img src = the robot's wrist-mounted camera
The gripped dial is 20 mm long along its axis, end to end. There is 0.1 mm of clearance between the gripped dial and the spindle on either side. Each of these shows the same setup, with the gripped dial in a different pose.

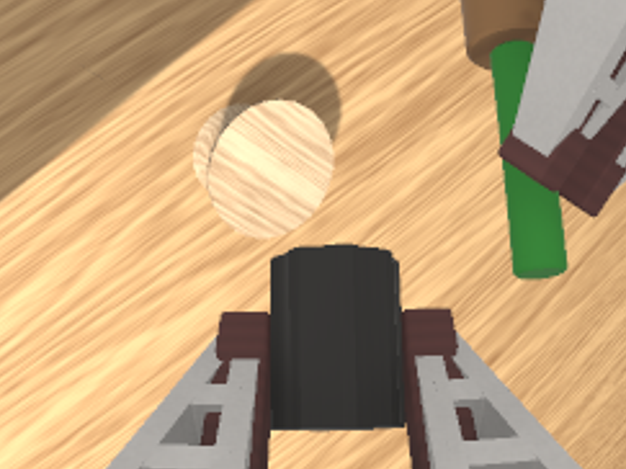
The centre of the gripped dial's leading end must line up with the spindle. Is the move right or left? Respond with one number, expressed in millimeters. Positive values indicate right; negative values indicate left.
+26.3

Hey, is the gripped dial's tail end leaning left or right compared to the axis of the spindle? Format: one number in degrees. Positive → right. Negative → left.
0

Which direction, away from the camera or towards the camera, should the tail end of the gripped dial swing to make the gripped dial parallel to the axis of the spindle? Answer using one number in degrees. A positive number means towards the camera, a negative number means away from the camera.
0

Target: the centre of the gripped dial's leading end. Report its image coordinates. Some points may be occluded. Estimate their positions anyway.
x=335, y=259

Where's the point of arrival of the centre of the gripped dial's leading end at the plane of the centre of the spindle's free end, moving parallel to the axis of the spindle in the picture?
x=334, y=258

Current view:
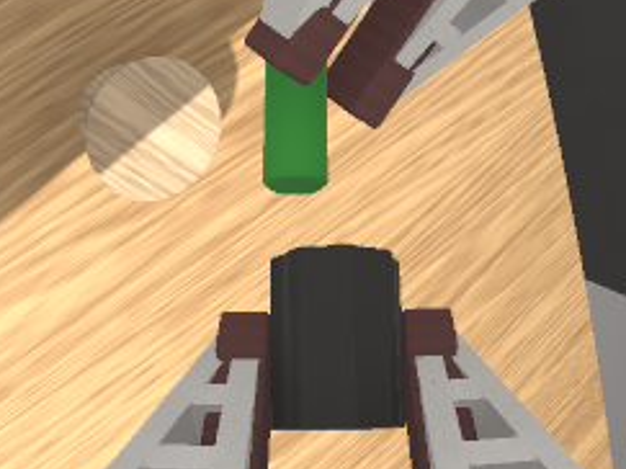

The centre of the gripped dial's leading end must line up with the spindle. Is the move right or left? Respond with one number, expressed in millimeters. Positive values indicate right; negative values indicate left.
-4.6

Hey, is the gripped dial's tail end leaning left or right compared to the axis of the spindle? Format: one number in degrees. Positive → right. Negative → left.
0

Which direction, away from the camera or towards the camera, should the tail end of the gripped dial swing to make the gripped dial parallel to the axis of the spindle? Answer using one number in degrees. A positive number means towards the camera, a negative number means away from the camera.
0

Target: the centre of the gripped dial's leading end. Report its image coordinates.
x=335, y=259

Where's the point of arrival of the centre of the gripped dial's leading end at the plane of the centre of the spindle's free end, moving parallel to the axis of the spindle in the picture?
x=333, y=195

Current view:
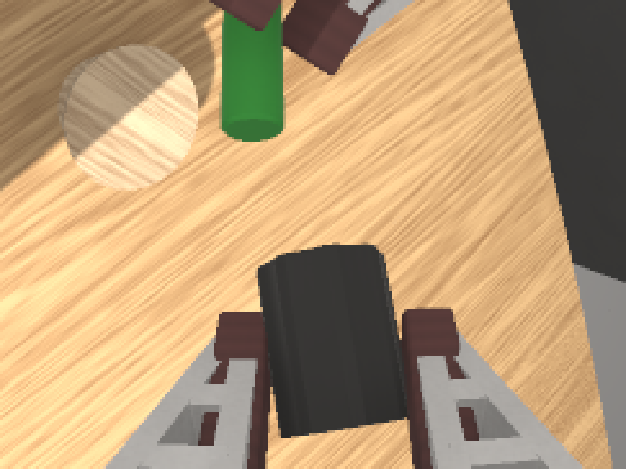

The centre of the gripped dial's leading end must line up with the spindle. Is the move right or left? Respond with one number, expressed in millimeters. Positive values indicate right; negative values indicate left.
-7.5

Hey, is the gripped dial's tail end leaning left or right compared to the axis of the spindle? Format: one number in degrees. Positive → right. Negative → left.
+6

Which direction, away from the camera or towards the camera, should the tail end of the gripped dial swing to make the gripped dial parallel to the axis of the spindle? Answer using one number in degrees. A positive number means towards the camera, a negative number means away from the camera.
0

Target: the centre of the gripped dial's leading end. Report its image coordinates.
x=320, y=261

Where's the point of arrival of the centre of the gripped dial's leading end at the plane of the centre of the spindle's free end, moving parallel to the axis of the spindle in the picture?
x=314, y=144
